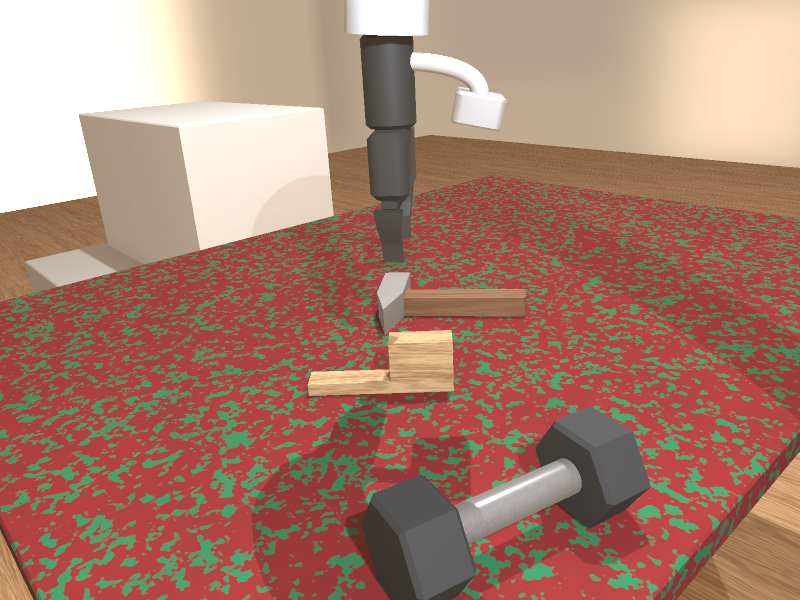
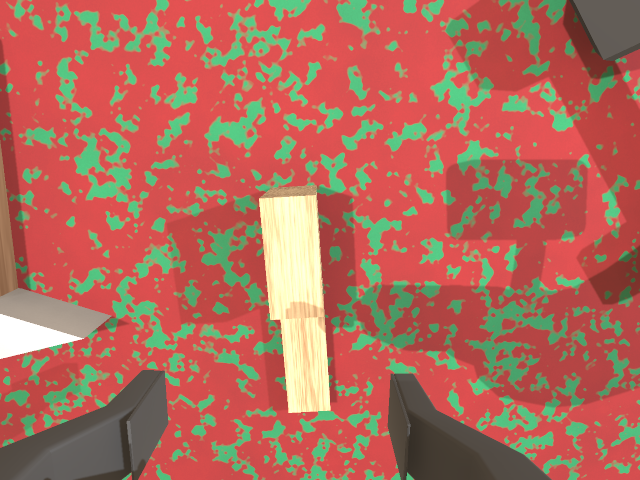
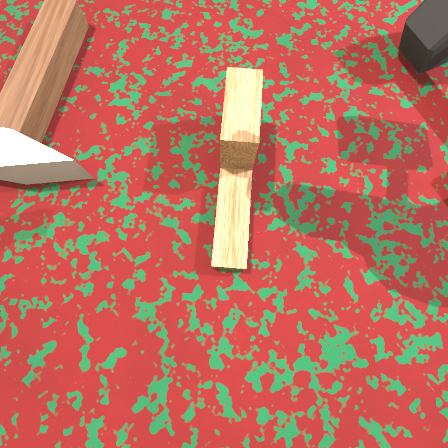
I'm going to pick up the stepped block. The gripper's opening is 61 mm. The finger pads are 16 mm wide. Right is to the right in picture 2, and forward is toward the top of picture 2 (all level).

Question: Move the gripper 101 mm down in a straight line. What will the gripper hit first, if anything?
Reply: Nothing
